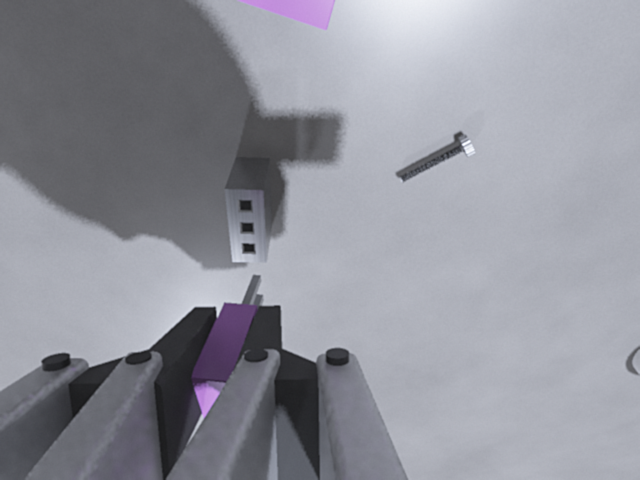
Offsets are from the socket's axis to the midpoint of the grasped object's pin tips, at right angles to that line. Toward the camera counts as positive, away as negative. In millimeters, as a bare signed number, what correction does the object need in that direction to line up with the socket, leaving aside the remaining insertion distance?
17

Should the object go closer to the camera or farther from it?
Closer

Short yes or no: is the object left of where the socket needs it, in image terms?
No

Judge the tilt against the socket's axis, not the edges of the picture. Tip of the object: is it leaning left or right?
Right.

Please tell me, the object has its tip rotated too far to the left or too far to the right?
Too far to the right.

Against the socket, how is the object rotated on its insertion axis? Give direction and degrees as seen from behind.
Anticlockwise 3°
